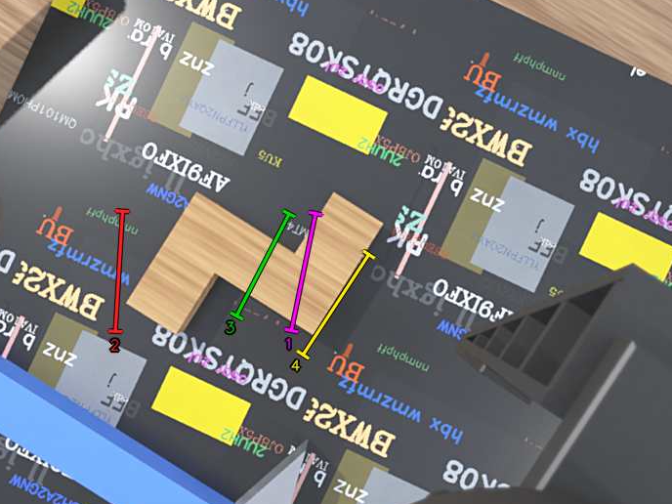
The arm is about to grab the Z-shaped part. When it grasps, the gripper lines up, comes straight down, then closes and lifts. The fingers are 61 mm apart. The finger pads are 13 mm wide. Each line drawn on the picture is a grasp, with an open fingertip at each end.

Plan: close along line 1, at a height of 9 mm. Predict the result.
A finger hits the Z-shaped part on the way in.
